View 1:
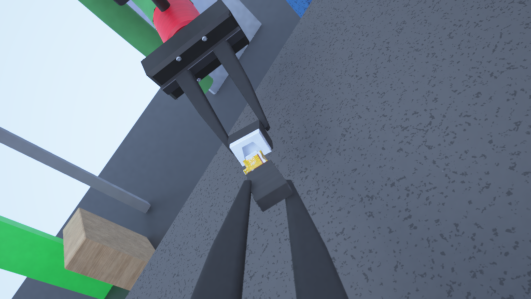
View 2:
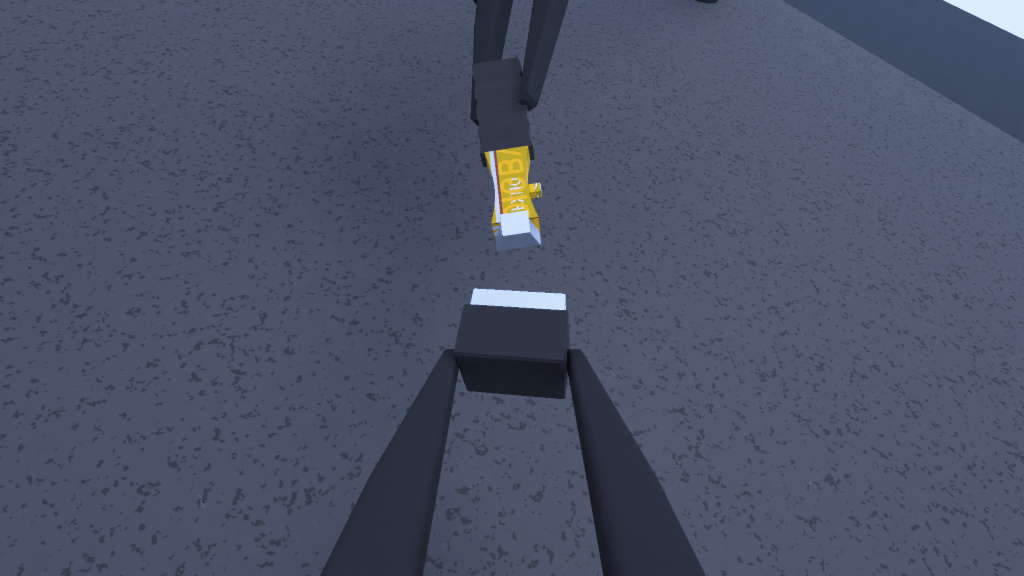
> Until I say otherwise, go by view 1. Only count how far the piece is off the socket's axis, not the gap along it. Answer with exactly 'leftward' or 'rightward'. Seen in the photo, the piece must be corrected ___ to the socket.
leftward

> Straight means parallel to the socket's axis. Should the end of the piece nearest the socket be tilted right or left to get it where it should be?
right

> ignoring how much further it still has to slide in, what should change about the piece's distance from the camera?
make it farther

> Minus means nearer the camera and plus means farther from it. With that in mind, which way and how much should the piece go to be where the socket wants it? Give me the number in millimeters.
+4.8 mm

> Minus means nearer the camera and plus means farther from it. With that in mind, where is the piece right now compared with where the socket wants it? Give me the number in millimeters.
-4.8 mm

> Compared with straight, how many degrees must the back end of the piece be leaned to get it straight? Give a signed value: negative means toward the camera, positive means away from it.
+13.3°

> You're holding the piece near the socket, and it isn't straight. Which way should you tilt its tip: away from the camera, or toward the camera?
toward

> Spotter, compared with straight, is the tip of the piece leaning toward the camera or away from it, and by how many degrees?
Away from the camera, 13.3°
